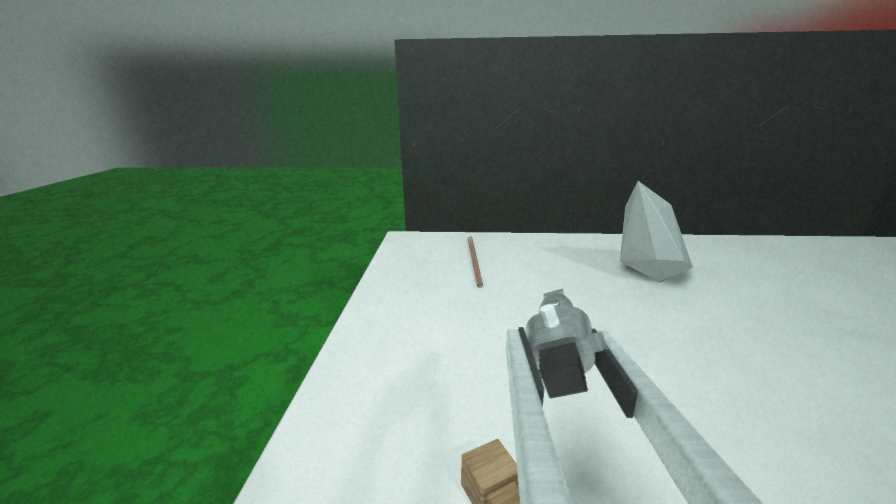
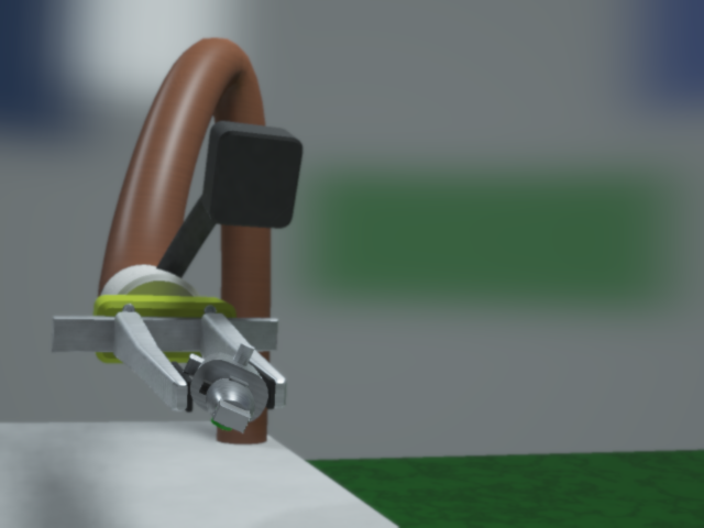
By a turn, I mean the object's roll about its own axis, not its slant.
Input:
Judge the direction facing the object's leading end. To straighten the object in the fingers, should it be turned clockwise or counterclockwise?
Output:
Counterclockwise

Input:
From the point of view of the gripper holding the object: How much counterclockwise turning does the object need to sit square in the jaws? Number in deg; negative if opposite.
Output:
-23
